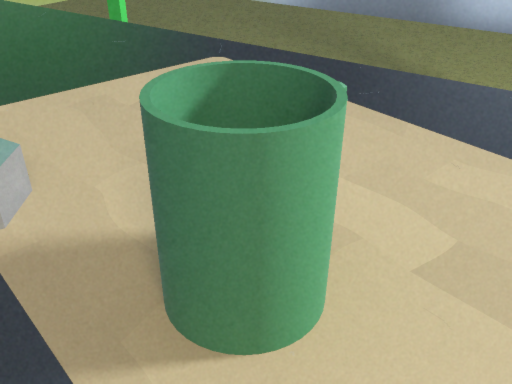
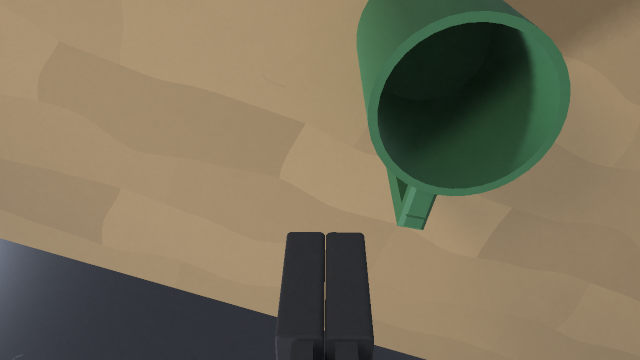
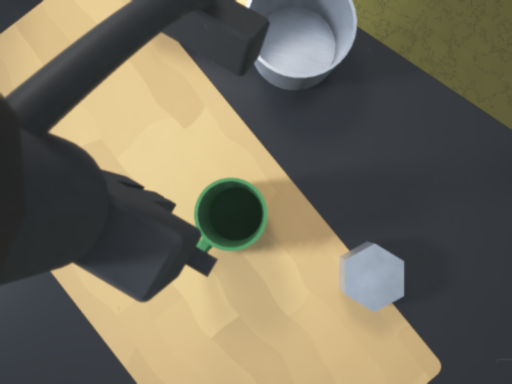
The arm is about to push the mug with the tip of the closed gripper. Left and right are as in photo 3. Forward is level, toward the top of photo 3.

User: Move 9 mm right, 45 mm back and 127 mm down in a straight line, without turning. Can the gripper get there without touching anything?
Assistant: No.
